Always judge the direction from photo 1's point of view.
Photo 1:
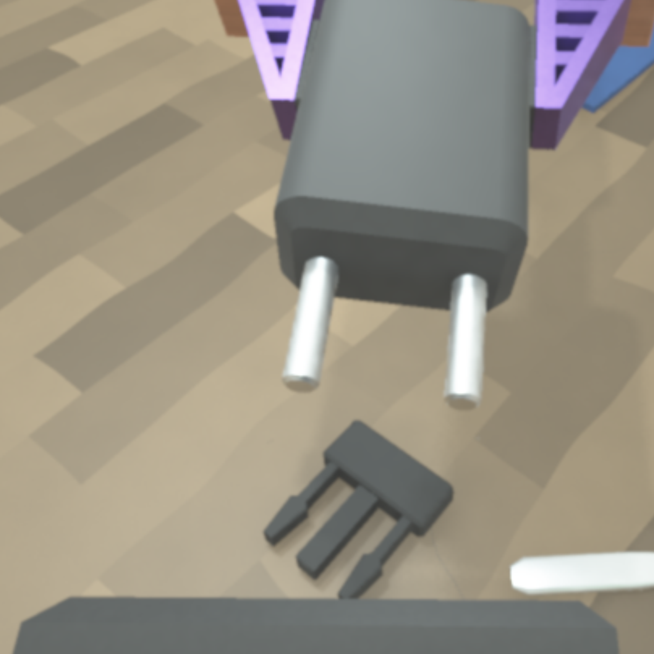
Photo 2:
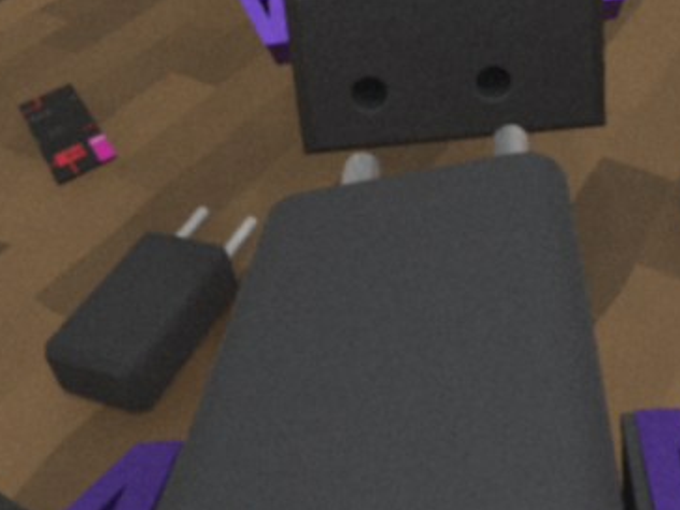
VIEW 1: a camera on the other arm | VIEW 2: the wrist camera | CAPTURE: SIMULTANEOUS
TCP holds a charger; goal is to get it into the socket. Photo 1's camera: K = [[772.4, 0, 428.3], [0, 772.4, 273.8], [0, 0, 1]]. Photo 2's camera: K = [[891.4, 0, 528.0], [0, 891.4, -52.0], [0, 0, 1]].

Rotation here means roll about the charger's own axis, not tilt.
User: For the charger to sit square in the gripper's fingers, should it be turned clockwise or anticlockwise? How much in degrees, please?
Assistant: Anticlockwise, 7.6°
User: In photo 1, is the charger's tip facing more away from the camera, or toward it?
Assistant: Toward
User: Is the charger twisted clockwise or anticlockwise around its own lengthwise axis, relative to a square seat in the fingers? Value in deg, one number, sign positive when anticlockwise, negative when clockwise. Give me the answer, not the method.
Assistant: -7.6
